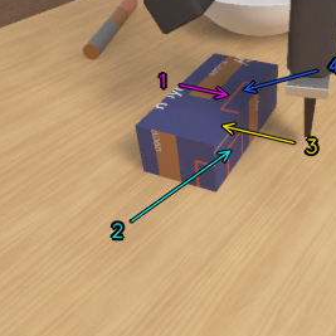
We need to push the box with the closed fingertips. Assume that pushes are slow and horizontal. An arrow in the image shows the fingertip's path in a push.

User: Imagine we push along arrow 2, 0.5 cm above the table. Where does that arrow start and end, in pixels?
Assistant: From (131, 221) to (229, 151)

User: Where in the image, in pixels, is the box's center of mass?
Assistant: (215, 114)

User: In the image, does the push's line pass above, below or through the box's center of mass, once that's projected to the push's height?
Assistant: Below it

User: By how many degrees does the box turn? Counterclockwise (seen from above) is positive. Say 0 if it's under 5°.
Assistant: 19
